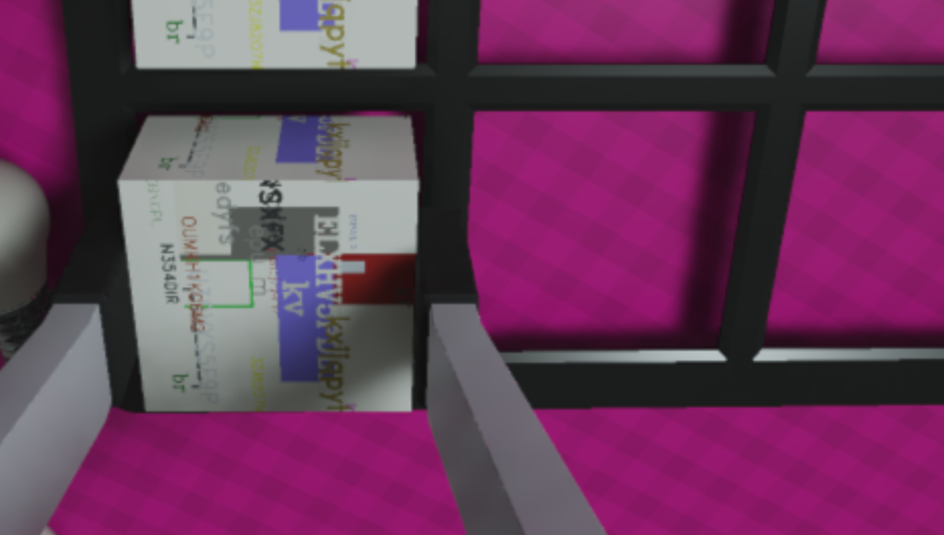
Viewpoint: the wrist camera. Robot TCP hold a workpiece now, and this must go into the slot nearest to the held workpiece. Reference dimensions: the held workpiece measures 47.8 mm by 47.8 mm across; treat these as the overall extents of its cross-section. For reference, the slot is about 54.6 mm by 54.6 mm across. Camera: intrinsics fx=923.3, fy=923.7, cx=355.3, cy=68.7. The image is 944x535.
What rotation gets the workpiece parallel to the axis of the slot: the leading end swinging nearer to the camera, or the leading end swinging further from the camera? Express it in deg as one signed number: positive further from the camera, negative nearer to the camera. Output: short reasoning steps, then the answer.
If it were straight, the workpiece would be seen about 29° from end-on
It's seen about 34° from end-on
Its tail end leans 34 - 29 = 5° further from the camera, so its leading end points nearer to the camera
Final answer: 5
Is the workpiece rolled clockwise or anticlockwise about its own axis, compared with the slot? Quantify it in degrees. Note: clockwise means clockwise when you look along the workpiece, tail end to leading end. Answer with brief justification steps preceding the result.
Across its leading end, its midline runs from (159, 227) to (407, 227)
Matched to the slot, that would run from (158, 226) to (407, 228)
So it's rolled about 1° anticlockwise
Final answer: Anticlockwise, 1 deg
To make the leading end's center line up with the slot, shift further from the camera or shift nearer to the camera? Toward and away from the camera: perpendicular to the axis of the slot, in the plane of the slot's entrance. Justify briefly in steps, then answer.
Leading end at (283, 227), slot at (283, 241)
Gap along the axis ≈ 3.6 mm
Pushed straight in, it lands at (284, 218)
Its miss has a component of 23.0 px nearer to the camera
Scale that way ≈ 4.49 px/mm
Offset = 23.0 / 4.49 = 5.1 mm
Final answer: Further
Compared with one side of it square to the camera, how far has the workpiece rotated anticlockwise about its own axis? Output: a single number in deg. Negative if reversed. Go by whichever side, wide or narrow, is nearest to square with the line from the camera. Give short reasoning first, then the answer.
Across its leading end, its midline runs from (159, 227) to (407, 227)
Square to the camera, that would run from (158, 212) to (405, 241)
So it's rolled about 8° anticlockwise
Final answer: 8
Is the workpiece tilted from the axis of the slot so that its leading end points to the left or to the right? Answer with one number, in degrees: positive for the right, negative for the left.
1
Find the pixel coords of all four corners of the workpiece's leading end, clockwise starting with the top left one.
(147, 116), (410, 116), (404, 327), (169, 327)
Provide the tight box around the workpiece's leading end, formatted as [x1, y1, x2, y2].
[147, 116, 410, 327]
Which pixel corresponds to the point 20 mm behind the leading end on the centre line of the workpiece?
(274, 292)
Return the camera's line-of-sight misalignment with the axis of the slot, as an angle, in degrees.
30 deg
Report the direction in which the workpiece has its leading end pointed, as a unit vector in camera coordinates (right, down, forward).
[0.00, -0.40, 0.92]
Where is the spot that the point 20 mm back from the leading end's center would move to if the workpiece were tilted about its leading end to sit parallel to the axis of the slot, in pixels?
(277, 284)
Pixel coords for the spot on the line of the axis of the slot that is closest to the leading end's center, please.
(282, 250)
